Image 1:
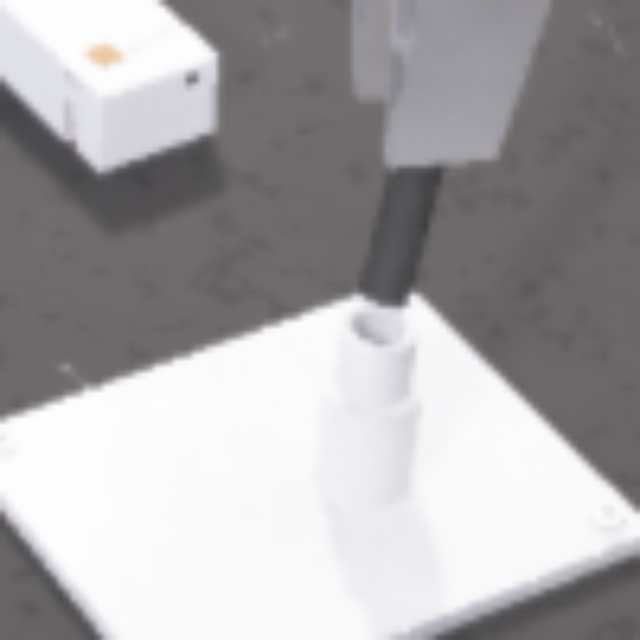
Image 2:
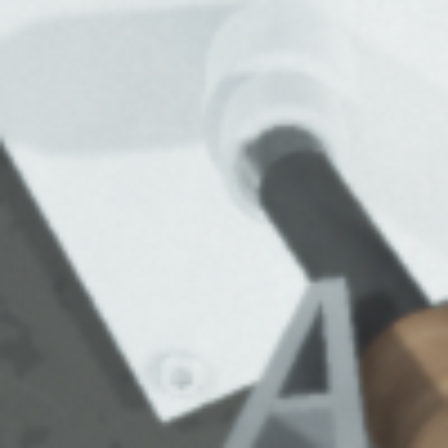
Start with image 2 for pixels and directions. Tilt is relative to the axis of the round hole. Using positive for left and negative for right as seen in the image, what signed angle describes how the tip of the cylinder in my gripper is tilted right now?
18°
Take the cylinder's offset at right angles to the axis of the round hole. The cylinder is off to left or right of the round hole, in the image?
Right
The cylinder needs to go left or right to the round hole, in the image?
Left
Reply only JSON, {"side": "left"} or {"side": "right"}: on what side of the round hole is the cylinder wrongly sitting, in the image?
{"side": "right"}
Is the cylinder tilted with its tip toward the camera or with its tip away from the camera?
It's tilted 14° with its tip toward the camera.
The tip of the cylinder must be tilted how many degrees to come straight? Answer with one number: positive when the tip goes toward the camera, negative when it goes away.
-14°
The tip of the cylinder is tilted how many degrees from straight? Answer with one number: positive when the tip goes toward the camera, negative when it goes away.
+14°
